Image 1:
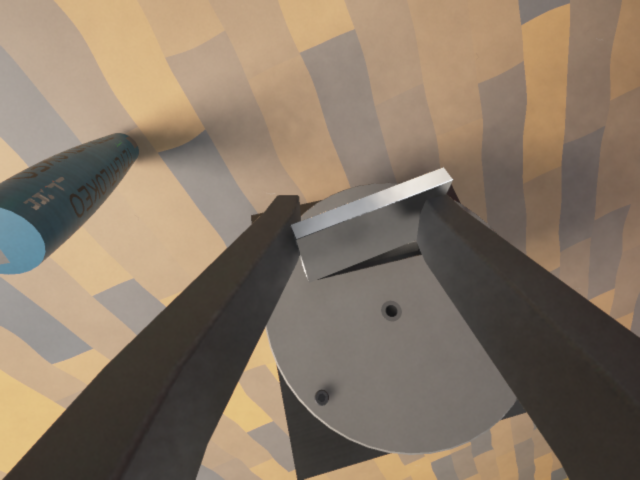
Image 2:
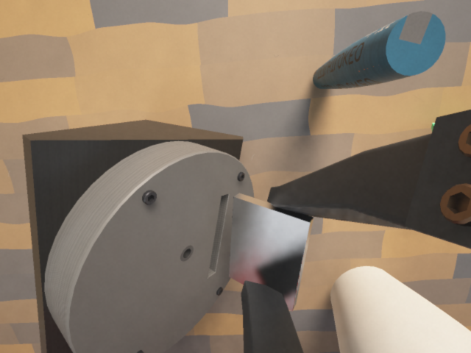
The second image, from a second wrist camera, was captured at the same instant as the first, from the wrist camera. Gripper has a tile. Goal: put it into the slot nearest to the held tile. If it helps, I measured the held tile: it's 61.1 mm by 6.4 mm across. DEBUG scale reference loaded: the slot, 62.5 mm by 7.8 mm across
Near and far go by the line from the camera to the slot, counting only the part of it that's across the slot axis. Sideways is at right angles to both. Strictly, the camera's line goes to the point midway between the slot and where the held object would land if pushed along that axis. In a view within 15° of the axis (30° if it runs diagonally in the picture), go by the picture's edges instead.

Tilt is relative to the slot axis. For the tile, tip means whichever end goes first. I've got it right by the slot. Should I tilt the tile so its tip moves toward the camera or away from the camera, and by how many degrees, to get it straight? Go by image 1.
Tip away from the camera, 2°
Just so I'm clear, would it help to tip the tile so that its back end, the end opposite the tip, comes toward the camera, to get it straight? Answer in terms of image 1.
Yes
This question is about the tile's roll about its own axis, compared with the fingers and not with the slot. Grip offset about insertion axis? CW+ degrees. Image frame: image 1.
-23°
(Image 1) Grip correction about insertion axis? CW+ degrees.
+23°
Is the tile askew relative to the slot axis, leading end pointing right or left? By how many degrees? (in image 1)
5° right
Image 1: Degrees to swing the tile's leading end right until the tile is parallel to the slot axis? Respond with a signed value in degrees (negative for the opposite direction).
-5
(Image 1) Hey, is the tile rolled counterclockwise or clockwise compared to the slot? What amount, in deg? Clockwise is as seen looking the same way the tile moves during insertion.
8° counterclockwise
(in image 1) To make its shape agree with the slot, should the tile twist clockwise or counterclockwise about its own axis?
clockwise
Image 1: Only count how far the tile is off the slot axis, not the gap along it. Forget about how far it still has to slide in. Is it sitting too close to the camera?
Yes
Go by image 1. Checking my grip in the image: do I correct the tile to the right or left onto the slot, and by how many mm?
Right, 4.8 mm
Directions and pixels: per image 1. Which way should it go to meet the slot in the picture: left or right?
Right
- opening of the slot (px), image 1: (373, 258)
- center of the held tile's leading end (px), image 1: (365, 253)
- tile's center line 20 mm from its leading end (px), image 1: (368, 234)
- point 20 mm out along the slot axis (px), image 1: (380, 243)
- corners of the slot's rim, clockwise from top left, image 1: (314, 265), (426, 238), (432, 251), (317, 279)
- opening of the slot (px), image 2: (218, 237)
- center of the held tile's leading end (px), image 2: (233, 237)
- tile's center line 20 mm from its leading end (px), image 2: (261, 249)
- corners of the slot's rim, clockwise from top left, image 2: (221, 196), (229, 194), (215, 272), (208, 277)
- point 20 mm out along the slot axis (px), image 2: (241, 251)
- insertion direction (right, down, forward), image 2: [-0.79, -0.30, 0.54]
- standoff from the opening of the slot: 0.0125 m
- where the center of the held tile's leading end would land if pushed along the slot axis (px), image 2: (219, 229)
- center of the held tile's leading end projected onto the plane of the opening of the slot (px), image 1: (362, 262)
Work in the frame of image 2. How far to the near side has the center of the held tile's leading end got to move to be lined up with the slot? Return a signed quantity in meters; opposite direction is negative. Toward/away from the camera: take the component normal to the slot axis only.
-0.0043
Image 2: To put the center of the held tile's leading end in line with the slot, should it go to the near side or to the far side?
far side
